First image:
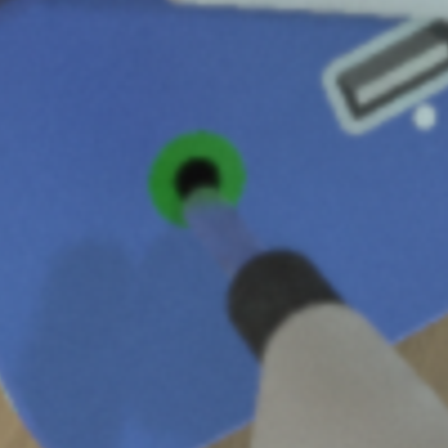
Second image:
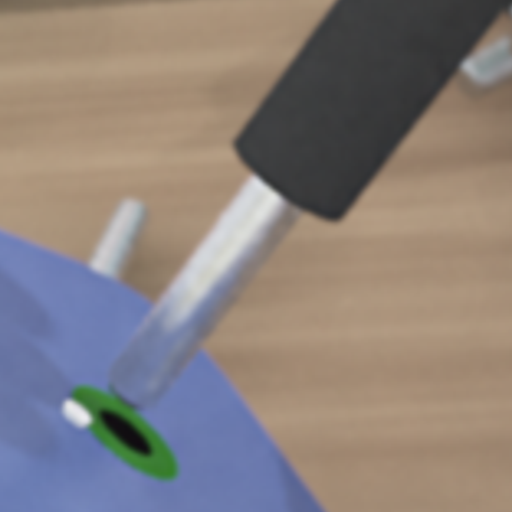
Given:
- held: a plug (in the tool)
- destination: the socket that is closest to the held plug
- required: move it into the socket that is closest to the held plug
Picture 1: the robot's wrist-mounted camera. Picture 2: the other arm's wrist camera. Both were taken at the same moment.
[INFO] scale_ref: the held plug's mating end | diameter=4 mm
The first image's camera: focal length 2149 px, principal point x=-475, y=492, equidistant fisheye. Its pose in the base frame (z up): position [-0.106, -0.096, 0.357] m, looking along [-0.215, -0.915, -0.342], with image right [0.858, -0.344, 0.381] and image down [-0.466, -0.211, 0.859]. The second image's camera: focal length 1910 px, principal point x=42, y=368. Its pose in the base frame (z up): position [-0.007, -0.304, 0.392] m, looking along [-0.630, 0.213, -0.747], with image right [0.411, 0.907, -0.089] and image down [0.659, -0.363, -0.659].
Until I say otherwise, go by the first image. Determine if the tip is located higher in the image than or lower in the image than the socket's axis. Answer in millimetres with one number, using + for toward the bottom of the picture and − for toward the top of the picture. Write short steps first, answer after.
Tip at x=203, y=206, socket at x=197, y=180
Gap along the axis ≈ 2.2 mm
Pushed straight in, it lands at x=195, y=198
Its miss has a component of 18.1 px toward the bottom of the picture
Scale that way ≈ 10.98 px/mm
Offset = 18.1 / 10.98 = 1.6 mm
=> 1.6
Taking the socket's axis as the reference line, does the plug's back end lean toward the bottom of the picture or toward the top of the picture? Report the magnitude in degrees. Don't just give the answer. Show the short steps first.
Tip at x=203, y=206
20 mm back along its center line: x=282, y=307
If it were straight, that would be at x=275, y=287
The difference has a component of 20.5 px toward the bottom of the picture
At about 12.09 px/mm, that's 20.5 / 12.09 = 1.7 mm
Its back end leans asin(1.7 / 20) = 5° that way, so its tip points toward the top of the picture
=> 5 deg down
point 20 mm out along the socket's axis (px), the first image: x=269, y=257
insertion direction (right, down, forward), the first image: [0.00, -0.43, 0.90]
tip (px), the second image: x=126, y=395
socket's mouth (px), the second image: x=125, y=432
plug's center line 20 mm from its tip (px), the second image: x=307, y=154
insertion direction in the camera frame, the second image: [-0.60, 0.72, 0.35]
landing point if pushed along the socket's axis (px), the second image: x=105, y=419
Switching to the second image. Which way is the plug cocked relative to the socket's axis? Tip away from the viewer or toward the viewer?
away
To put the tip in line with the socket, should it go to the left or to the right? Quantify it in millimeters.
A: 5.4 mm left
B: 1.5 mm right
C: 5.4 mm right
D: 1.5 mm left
B
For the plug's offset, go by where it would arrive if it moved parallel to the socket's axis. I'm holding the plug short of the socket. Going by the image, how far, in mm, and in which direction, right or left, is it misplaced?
1.5 mm, left
